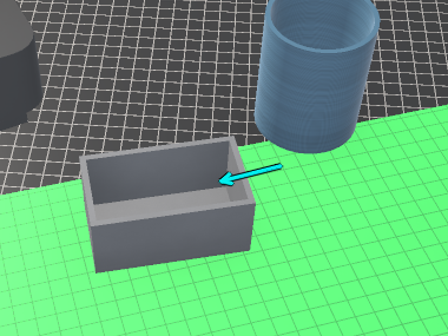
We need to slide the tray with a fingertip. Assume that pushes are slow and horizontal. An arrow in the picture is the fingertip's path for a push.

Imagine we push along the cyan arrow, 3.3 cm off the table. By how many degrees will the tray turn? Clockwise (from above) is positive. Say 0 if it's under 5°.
0
